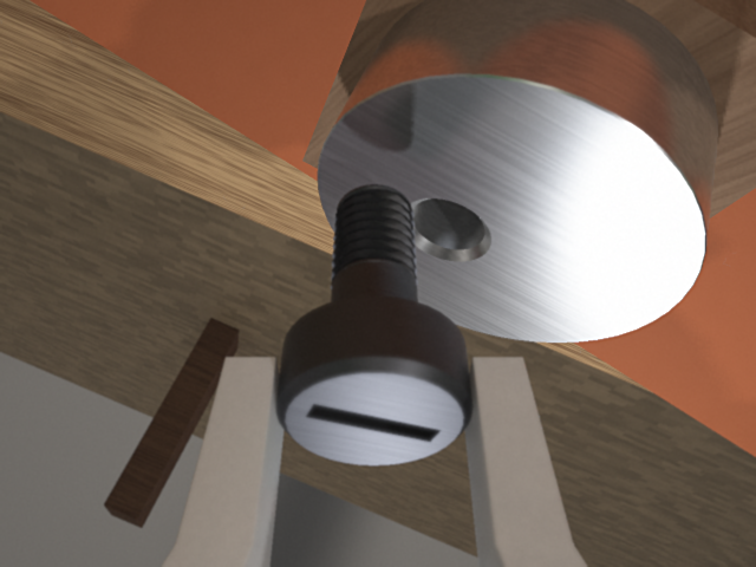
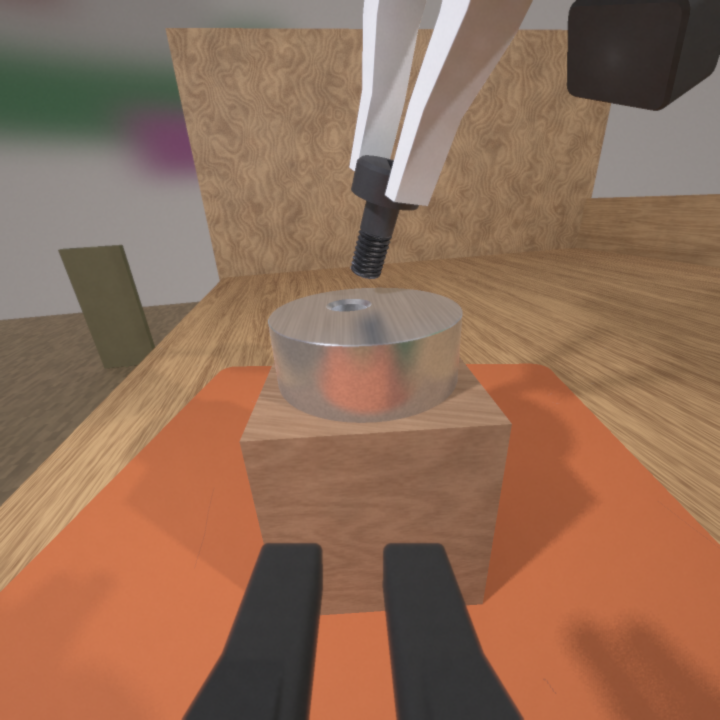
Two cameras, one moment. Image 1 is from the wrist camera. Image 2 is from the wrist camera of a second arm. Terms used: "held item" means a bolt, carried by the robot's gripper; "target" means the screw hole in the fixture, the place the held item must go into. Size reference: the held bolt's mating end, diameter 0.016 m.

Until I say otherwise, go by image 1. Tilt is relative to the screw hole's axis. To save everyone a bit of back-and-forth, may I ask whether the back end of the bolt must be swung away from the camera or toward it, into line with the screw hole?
Away

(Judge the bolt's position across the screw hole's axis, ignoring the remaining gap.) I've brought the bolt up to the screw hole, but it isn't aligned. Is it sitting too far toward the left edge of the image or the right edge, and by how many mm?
The left edge, 15.5 mm

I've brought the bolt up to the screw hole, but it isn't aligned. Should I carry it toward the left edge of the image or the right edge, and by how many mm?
The right edge, 15.5 mm

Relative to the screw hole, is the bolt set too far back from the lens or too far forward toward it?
Too far forward toward the lens, 11.8 mm.

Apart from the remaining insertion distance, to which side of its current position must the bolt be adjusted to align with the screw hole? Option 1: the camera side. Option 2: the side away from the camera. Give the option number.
2

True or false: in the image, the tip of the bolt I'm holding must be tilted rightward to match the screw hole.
True

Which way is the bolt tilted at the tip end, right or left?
Left
